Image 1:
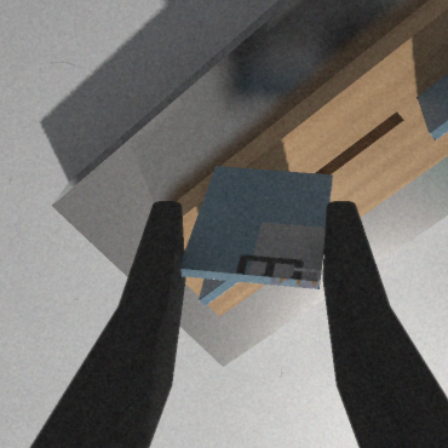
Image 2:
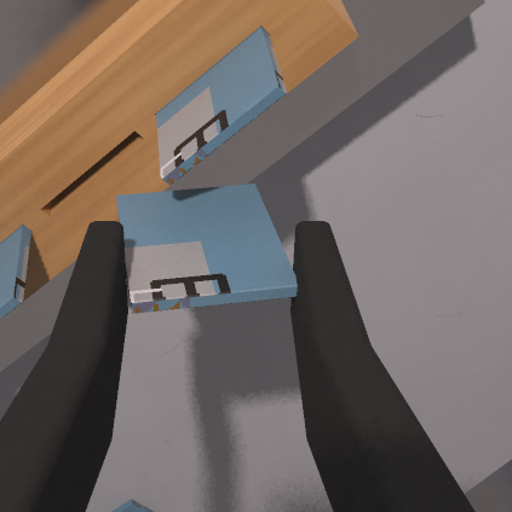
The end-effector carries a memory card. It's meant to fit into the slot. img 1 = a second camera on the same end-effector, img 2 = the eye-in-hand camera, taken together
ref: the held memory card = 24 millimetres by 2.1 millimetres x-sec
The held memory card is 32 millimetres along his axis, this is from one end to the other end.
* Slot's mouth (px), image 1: (354, 150)
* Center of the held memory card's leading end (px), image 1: (273, 174)
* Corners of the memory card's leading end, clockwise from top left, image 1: (215, 165), (332, 174), (332, 182), (216, 173)
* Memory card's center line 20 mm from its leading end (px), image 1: (259, 234)
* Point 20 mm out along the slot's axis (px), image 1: (358, 192)
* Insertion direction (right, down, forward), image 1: [0.09, -0.41, 0.91]
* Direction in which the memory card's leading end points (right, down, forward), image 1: [0.16, -0.53, 0.83]
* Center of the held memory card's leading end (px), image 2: (186, 194)
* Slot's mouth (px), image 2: (91, 175)
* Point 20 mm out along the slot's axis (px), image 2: (88, 246)
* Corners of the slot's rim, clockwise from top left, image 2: (40, 209), (134, 130), (144, 139), (50, 216)
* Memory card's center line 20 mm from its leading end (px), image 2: (203, 255)
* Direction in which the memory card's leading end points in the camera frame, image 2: [-0.16, -0.44, 0.88]
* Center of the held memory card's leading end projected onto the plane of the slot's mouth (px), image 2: (182, 162)
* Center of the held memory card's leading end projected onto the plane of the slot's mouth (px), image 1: (276, 155)
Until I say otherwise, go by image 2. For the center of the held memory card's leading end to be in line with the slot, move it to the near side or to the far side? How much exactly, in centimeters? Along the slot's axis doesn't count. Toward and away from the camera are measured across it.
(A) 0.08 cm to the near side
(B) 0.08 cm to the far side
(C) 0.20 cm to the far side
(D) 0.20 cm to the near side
C
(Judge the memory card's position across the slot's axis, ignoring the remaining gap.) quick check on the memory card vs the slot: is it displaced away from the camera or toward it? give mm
toward the camera, 2.0 mm
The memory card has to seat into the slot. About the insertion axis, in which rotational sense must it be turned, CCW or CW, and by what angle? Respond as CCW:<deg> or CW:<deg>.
CCW:42
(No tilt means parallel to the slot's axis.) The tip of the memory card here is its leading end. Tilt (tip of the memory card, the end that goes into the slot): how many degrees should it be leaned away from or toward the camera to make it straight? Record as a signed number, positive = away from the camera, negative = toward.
-9°
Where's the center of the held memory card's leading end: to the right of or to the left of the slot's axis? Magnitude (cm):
1.65 cm right
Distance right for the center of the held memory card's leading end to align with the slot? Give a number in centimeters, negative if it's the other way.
-1.65
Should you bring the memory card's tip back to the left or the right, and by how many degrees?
The right, 4°
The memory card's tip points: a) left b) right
a
